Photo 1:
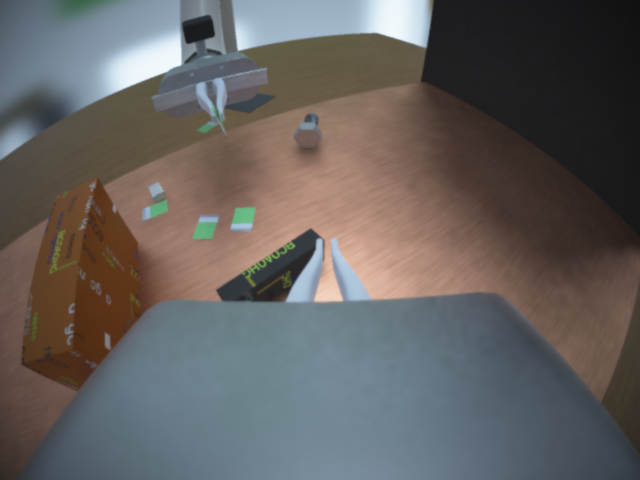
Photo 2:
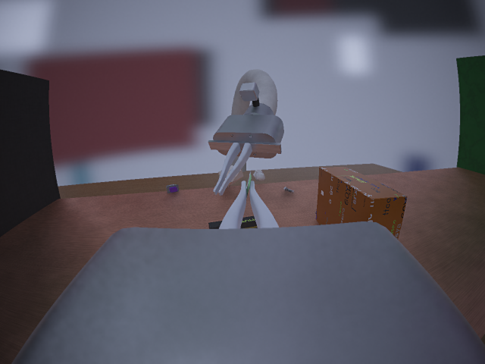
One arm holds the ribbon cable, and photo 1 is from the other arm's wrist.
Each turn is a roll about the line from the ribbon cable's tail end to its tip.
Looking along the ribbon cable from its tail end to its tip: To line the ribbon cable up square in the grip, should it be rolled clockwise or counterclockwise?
counterclockwise

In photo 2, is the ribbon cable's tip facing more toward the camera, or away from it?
away
